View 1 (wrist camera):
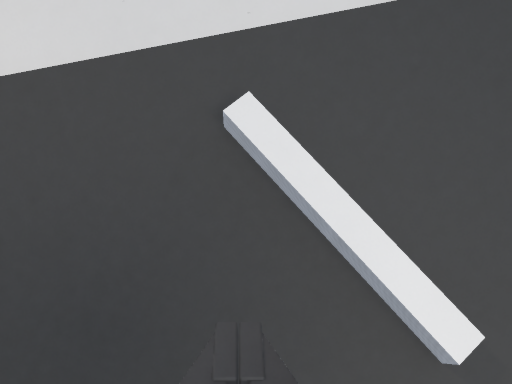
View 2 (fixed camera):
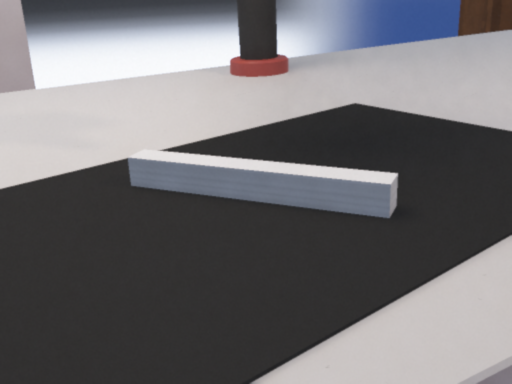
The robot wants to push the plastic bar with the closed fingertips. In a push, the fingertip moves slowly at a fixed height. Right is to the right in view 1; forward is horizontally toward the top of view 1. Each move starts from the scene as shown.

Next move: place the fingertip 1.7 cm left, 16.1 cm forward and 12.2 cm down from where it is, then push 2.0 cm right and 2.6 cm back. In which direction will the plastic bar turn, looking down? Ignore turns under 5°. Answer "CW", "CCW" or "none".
none

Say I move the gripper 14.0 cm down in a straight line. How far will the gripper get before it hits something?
About 13.1 cm

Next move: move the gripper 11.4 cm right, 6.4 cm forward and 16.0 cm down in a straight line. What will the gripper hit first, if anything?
The plastic bar
